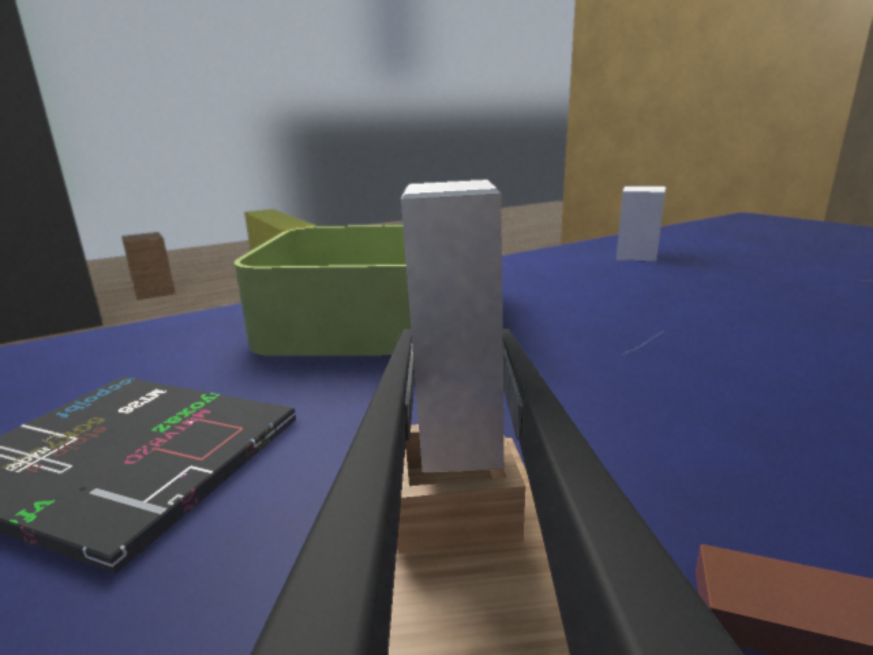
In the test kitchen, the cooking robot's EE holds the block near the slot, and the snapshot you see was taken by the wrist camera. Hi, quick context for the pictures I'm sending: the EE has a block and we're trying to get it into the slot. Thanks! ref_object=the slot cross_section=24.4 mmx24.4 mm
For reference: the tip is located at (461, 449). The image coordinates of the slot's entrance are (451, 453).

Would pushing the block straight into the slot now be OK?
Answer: No. Twist the block 6° anticlockwise, as seen from its back end. Move the block 2.7 mm to the left and 4.4 mm away from the viewer. Then slide it straight in.
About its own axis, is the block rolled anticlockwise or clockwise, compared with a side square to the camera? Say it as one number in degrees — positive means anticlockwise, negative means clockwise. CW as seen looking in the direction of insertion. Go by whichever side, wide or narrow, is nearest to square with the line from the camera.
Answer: 1
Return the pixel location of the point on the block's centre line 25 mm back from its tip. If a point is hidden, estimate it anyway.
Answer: (457, 362)
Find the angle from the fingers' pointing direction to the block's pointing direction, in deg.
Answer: 90°
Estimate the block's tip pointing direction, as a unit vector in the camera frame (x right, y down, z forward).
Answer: [0.06, 0.93, 0.35]
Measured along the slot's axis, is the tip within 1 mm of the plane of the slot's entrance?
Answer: No
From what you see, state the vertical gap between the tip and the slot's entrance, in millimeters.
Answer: 4.1 mm
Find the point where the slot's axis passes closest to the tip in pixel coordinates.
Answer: (451, 440)
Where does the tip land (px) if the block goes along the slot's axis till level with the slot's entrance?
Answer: (461, 463)
